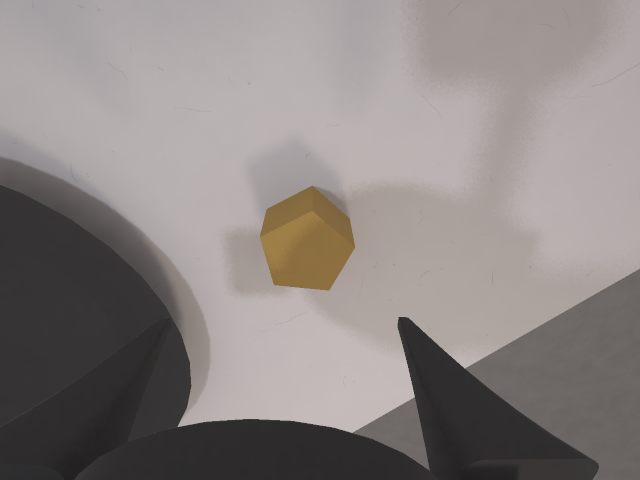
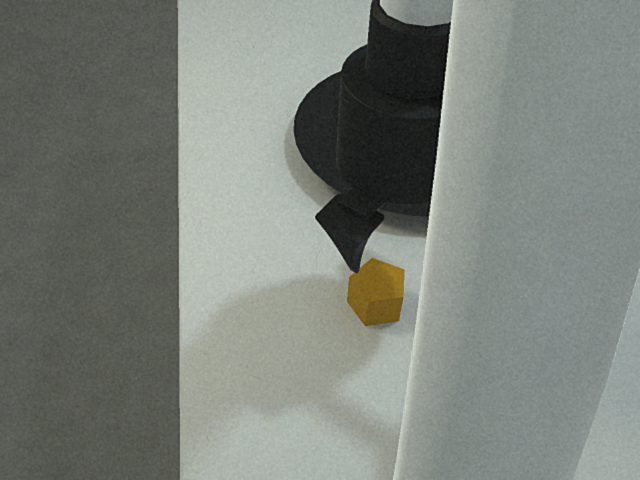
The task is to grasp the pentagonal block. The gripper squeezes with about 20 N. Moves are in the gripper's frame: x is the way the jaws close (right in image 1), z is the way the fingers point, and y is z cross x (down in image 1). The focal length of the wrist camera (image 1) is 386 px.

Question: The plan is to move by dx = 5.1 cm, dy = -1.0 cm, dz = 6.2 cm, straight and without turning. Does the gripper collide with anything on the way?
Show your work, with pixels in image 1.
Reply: Path of the gripper's tip: (285, 322) to (398, 220)
Height above the table: 7.2 cm to 1.0 cm
After 5.7 cm, a finger hits the pentagonal block at (276, 240).
Answer: Yes.
